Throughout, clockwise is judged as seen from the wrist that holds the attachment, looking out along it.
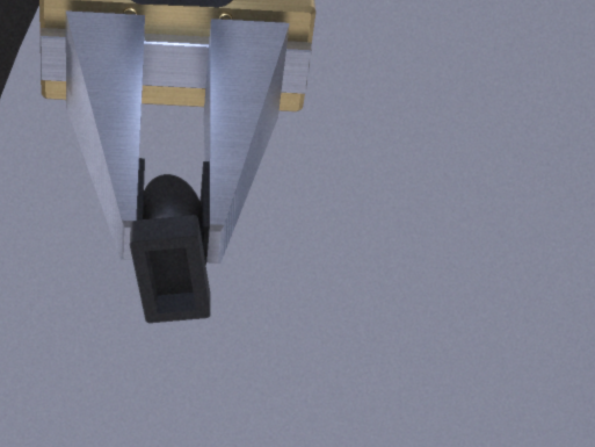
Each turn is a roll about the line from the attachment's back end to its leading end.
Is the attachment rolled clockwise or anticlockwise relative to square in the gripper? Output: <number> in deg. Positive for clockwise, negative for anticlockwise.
11
